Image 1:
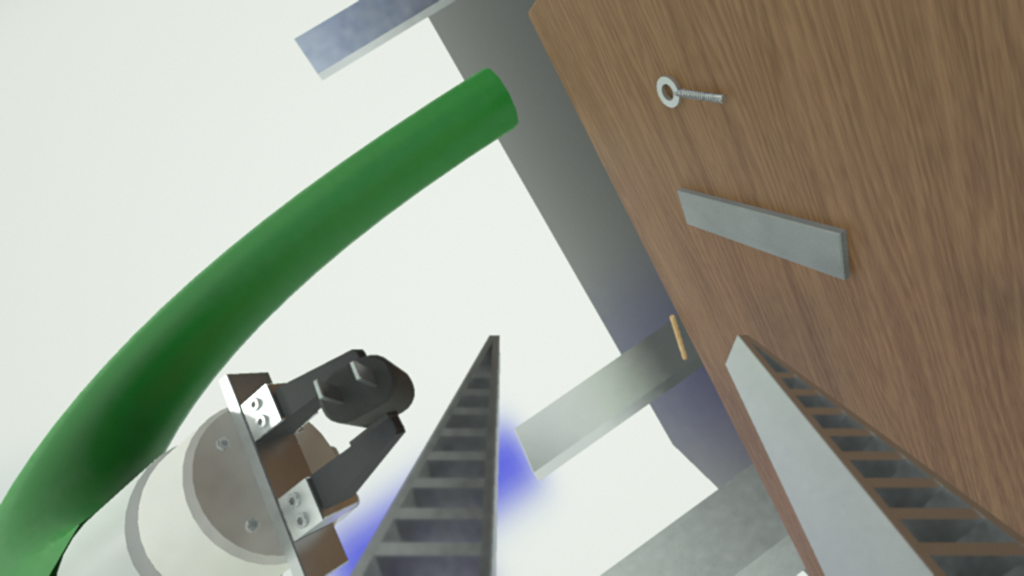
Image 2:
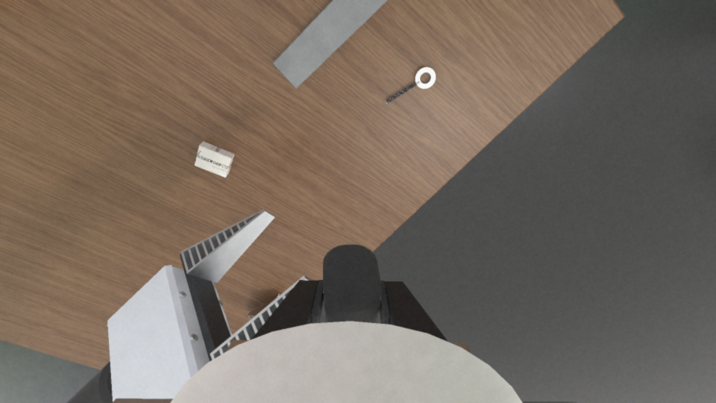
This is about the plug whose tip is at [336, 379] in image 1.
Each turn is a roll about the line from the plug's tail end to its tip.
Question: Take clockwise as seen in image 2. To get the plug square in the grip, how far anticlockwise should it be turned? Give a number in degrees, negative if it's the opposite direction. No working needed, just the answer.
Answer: -5
